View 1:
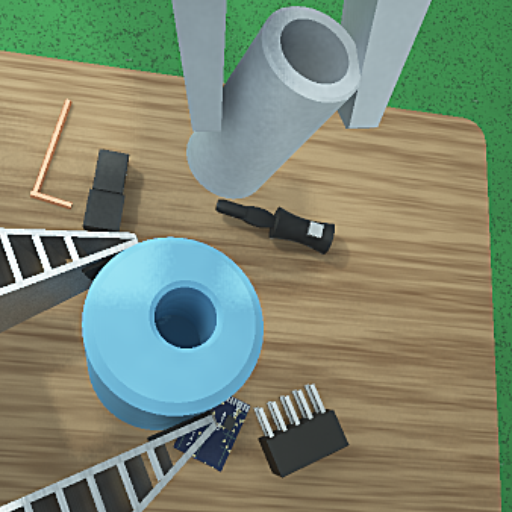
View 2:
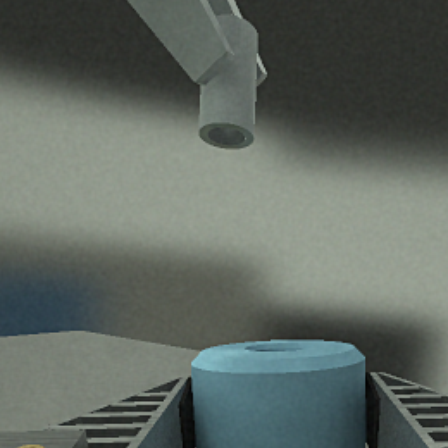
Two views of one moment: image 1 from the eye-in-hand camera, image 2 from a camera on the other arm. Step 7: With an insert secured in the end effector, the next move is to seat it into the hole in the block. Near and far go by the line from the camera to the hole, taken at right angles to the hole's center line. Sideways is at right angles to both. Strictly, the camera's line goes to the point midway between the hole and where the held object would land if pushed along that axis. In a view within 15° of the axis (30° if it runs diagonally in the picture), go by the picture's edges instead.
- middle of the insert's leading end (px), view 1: (226, 159)
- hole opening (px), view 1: (186, 315)
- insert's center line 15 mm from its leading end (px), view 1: (273, 102)
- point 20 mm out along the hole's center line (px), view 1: (200, 289)
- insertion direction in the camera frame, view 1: [-0.12, 0.33, 0.93]
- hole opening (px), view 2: (279, 347)
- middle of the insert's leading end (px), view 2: (226, 136)
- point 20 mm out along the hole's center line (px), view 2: (276, 262)
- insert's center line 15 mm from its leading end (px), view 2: (229, 73)
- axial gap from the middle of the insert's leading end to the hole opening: 49.1 mm
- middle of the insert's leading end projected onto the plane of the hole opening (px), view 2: (236, 346)
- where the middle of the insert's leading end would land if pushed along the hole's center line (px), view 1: (184, 267)

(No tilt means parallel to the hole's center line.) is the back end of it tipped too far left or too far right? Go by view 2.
right

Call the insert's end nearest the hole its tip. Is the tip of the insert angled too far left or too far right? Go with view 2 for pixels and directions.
Too far left

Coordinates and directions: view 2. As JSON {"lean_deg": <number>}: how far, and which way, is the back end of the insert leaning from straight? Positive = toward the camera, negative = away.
{"lean_deg": -11}

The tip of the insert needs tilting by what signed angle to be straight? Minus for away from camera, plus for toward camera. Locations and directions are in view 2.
-11°

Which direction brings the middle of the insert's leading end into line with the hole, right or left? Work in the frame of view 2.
right

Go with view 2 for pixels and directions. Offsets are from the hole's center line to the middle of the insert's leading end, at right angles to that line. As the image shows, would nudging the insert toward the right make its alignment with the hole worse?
No

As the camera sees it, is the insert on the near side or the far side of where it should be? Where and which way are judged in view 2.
the far side

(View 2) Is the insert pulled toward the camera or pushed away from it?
pushed

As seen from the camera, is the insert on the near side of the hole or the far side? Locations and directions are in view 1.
far

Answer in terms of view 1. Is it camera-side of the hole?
No.
